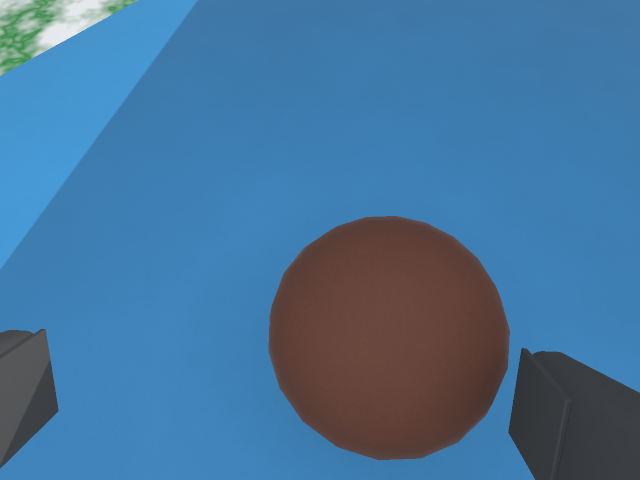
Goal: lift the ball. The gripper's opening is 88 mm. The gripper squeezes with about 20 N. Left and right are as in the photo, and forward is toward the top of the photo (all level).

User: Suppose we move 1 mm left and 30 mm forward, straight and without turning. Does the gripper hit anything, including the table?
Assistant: Yes.

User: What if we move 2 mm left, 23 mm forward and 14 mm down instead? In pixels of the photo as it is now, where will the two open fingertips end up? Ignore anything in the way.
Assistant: (107, 290) and (459, 303)

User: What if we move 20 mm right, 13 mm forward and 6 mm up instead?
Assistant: (160, 294) and (616, 310)
